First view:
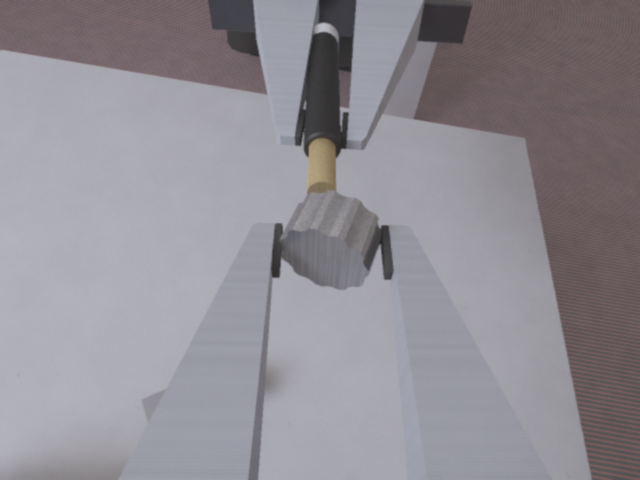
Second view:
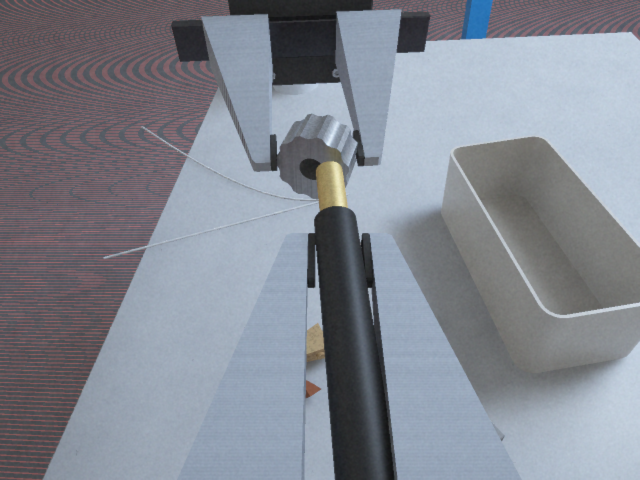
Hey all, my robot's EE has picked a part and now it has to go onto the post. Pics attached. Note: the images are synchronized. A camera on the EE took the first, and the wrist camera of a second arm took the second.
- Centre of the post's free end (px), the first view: (321, 192)
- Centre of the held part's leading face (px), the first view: (339, 223)
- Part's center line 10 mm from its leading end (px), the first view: (327, 250)
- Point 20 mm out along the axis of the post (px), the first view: (321, 246)
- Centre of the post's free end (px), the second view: (329, 171)
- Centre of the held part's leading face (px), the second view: (311, 169)
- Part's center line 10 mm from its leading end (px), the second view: (319, 152)
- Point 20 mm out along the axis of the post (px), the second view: (324, 132)
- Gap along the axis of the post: 7.1 mm
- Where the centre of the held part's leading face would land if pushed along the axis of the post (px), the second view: (313, 184)
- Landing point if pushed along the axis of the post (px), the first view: (338, 206)

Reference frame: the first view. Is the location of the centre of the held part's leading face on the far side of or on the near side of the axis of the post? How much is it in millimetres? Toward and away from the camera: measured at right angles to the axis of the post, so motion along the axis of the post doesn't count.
Far side, 5.2 mm

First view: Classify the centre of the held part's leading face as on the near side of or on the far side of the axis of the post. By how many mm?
Far side, 5.2 mm

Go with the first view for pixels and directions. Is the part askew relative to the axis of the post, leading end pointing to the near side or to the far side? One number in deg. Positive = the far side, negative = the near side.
-3

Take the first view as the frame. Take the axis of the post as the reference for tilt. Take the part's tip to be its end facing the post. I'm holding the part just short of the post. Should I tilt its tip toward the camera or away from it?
Away from the camera.

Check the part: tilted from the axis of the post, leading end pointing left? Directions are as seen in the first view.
No

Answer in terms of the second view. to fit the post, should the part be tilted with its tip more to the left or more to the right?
right

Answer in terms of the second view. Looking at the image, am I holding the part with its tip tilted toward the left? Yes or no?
Yes
